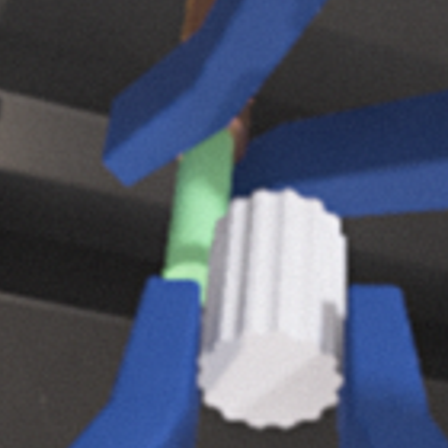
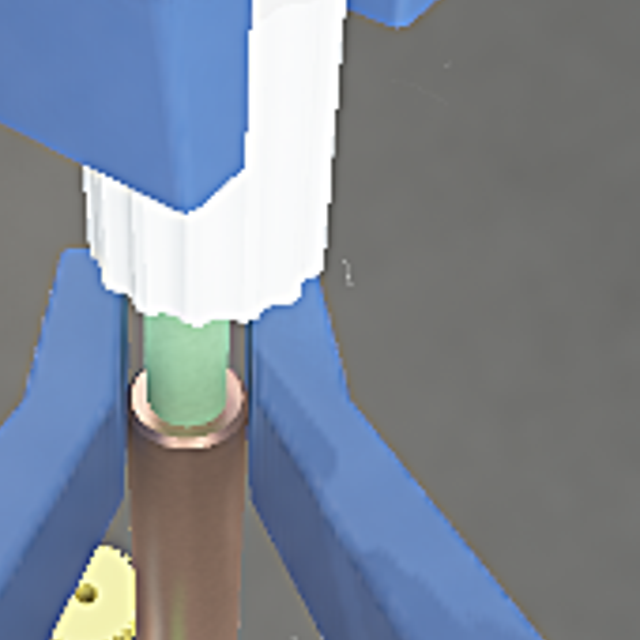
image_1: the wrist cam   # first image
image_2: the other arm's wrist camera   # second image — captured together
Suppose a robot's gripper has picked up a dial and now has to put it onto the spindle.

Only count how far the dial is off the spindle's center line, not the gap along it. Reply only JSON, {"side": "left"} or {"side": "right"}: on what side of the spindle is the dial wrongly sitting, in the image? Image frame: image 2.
{"side": "right"}

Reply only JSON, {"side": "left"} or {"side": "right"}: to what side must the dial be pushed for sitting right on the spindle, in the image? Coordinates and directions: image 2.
{"side": "left"}

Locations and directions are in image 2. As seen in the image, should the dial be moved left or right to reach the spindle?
Left

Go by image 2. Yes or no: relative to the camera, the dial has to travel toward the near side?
No

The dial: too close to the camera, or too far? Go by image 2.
Too close
